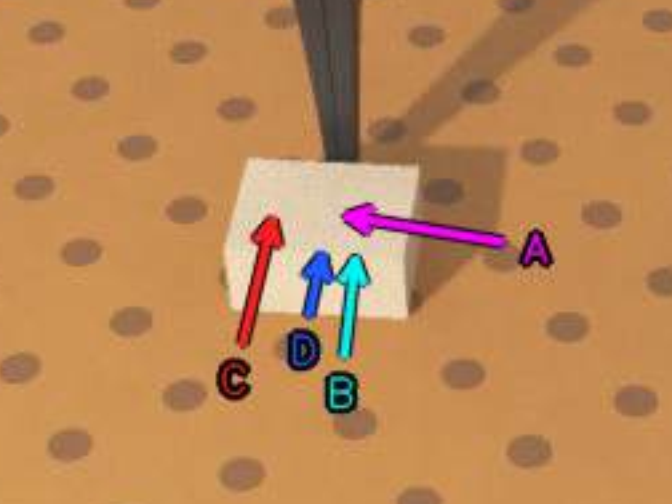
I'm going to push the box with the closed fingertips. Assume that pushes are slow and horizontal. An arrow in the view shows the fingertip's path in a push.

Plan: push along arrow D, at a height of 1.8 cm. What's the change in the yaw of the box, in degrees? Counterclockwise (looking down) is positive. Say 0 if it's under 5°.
0
